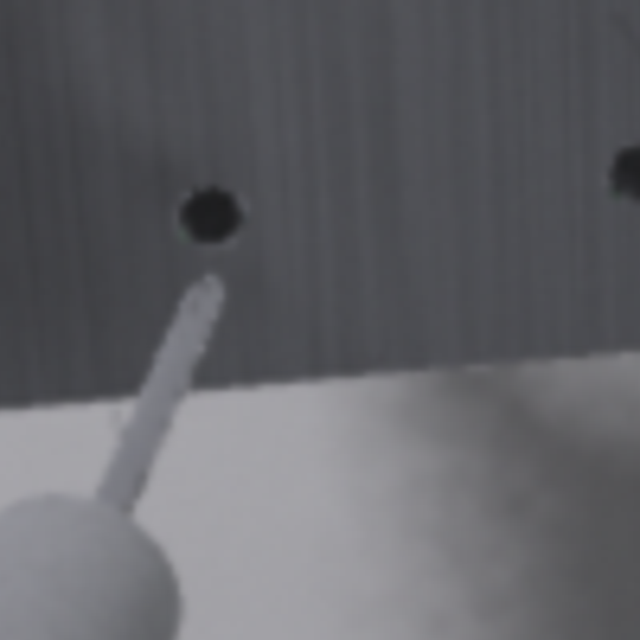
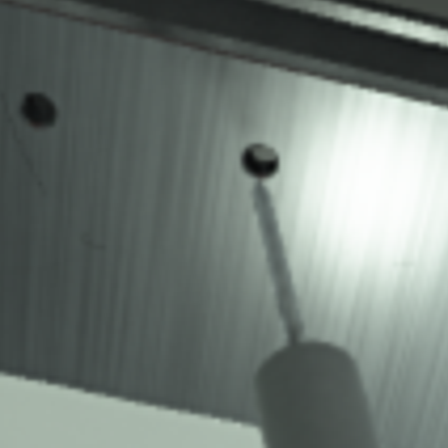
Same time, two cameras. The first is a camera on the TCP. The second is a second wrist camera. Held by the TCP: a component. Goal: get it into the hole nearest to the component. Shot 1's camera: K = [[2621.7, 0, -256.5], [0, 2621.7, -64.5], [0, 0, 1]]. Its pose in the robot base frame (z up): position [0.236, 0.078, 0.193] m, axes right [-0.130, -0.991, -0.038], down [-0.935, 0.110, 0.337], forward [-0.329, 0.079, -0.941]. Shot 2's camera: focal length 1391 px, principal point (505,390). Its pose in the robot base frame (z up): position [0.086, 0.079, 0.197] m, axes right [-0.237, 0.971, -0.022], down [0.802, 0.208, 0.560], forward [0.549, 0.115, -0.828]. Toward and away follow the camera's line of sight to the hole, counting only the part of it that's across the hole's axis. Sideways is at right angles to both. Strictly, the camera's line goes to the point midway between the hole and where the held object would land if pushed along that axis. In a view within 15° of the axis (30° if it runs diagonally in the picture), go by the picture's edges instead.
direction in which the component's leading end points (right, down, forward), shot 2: [-0.26, -0.65, 0.72]
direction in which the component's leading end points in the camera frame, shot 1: [0.34, -0.29, 0.89]
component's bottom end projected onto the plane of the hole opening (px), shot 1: (202,231)
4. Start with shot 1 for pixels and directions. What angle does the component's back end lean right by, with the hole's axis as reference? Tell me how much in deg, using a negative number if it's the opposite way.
-17
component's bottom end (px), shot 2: (257,179)
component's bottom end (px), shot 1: (215,276)
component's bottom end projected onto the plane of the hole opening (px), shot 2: (266,156)
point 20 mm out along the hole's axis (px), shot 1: (258,377)
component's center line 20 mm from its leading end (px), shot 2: (282,281)
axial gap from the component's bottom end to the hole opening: 6.2 mm
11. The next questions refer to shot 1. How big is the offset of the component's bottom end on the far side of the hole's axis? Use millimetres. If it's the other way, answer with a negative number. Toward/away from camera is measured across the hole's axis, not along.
+0.7
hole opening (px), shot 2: (260,161)
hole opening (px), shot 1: (211,218)
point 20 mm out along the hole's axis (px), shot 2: (228,240)
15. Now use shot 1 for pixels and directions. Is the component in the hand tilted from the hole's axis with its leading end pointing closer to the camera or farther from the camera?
farther
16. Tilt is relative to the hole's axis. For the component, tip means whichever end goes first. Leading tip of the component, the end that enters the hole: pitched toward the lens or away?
Away
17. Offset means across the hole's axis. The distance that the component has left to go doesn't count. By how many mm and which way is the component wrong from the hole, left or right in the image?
0.7 mm left
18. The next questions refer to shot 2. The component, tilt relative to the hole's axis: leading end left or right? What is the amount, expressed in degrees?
18 degrees left
